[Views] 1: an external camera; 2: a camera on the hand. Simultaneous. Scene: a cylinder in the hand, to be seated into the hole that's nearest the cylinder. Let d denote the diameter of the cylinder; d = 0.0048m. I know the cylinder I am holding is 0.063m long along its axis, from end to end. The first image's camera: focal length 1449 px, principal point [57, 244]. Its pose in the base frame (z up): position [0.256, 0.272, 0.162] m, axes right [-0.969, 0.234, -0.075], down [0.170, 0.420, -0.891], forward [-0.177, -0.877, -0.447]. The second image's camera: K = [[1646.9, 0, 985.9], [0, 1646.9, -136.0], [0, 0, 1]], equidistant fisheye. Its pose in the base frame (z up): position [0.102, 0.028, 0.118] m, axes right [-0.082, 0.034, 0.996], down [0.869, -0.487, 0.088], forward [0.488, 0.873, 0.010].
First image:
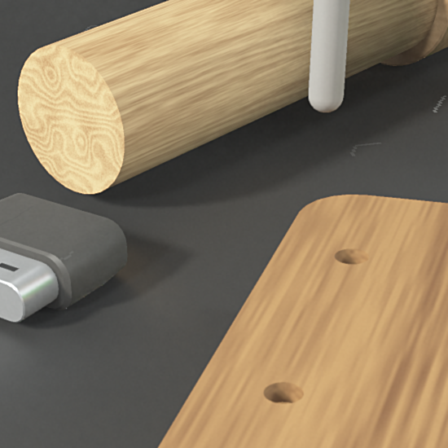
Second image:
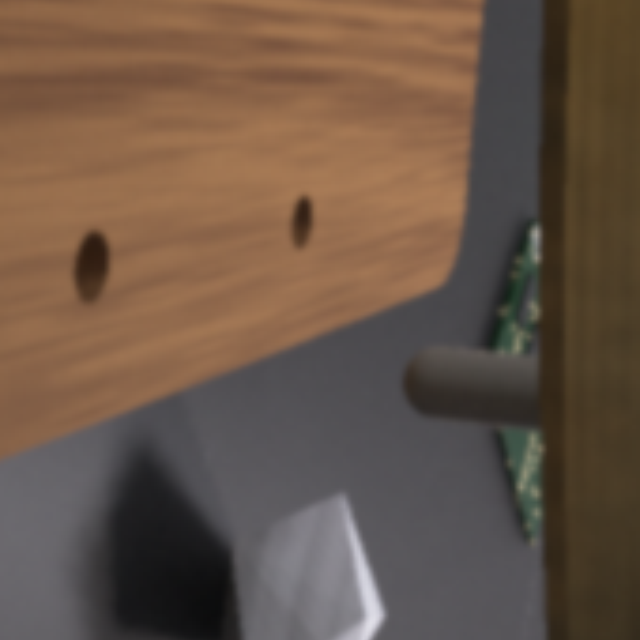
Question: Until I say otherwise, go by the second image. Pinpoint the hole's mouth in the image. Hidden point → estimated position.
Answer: [92, 266]

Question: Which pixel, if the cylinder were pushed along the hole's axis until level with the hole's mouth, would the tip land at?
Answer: [95, 322]

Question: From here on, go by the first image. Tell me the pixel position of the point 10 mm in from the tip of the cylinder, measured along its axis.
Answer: [329, 42]

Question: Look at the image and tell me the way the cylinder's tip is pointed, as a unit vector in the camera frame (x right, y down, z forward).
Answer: [0.03, 0.89, 0.46]

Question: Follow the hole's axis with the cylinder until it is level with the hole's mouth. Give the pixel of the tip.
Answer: [323, 256]

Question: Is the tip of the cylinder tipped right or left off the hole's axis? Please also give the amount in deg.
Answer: 3° left

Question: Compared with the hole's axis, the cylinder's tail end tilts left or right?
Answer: right

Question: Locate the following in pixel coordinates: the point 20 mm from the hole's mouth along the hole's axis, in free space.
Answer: [354, 130]

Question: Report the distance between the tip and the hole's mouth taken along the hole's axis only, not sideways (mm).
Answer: 22.9

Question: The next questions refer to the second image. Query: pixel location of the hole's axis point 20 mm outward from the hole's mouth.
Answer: [362, 315]

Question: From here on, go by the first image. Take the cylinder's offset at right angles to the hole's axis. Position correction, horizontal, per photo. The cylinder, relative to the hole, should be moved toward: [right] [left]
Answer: Right

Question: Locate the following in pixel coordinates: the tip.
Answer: [325, 110]

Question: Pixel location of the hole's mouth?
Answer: [351, 256]

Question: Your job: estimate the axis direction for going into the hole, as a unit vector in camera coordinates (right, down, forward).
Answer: [0.07, 0.89, 0.45]

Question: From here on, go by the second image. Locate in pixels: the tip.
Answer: [405, 380]

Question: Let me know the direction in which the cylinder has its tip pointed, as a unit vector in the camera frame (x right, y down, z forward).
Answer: [-1.00, -0.04, 0.00]

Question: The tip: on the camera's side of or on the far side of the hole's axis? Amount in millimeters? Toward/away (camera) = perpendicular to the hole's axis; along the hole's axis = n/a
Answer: 1.7 mm to the far side
